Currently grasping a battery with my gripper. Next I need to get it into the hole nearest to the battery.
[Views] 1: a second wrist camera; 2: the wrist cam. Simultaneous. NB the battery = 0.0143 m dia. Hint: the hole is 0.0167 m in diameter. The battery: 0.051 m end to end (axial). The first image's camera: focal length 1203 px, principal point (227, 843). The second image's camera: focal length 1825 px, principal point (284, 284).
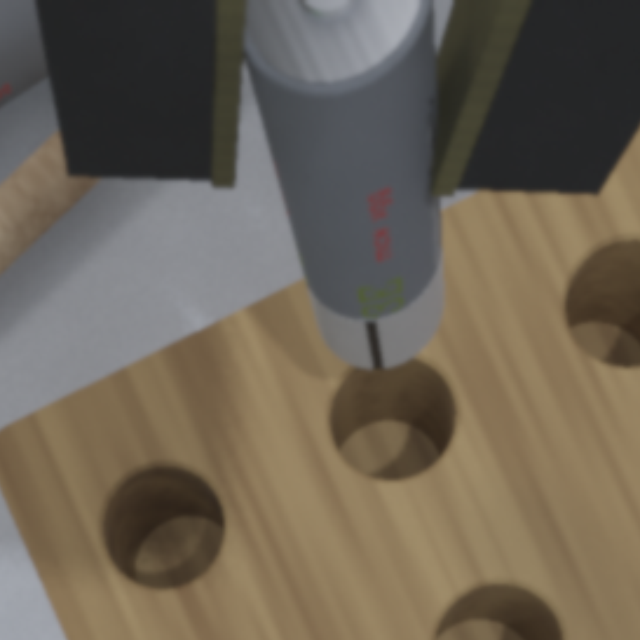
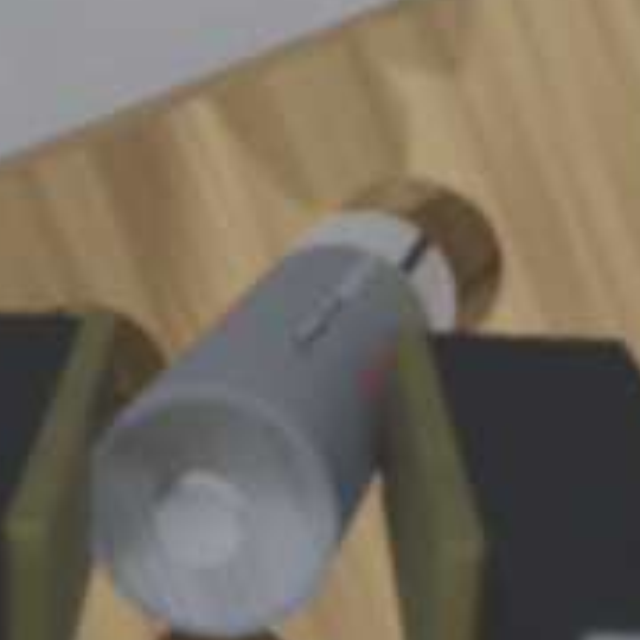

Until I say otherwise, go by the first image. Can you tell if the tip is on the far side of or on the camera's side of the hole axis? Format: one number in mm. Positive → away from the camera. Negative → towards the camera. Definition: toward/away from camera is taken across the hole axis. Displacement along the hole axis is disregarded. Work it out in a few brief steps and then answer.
The first image: tip at (379, 307), hole at (393, 416)
The second image: tip at (366, 298), hole at (411, 270)
Let g be the gap along the axis, d the offset away from the first image's camera, and s the offset to the right in the first image
s ≈ -2.6 mm
In the first image it looks 11.4 mm out along the axis: 0.34 g + 0.94 d + 0.02 s = 11.4
In the second image it looks 3.0 mm out along the axis: 0.24 g - 0.96 d - 0.12 s = 3.0
Solving: g = 24.5 mm, d = 3.3 mm
Answer: 3.3
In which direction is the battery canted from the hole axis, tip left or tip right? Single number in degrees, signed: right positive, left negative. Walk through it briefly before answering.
Tip at (379, 307)
30 mm back along its center line: (356, 153)
If it were straight, that would be at (387, 152)
The difference has a component of 31.6 px left
At about 11.47 px/mm, that's 31.6 / 11.47 = 2.8 mm
Its rear end leans asin(2.8 / 30) = 5° that way, so its tip points right
Answer: 5
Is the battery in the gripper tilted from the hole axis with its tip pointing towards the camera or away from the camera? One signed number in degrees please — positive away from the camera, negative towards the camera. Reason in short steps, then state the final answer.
Tip at (379, 307)
30 mm back along its center line: (356, 153)
If it were straight, that would be at (387, 152)
The difference has a component of 0.2 px towards the camera
At about 11.43 px/mm, that's 0.2 / 11.43 = 0.0 mm
Its rear end leans asin(0.0 / 30) = 0° that way
Answer: 0
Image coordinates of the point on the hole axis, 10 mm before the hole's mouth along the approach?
(395, 387)
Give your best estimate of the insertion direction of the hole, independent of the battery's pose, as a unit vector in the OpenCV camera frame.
[0.10, 0.01, 0.99]
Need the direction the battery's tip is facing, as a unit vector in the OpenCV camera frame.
[0.19, 0.01, 0.98]
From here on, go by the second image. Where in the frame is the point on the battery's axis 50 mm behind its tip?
(205, 515)
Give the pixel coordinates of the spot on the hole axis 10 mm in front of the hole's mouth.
(405, 296)
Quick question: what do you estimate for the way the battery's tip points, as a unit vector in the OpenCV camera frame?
[0.22, -0.23, 0.95]
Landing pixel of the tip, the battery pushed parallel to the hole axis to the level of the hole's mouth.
(388, 232)
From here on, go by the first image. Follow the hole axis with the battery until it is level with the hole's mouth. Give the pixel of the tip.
(375, 390)
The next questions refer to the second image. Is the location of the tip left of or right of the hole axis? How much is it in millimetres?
Left, 2.2 mm
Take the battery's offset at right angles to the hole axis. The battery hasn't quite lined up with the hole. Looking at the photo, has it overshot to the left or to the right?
It has overshot to the left.
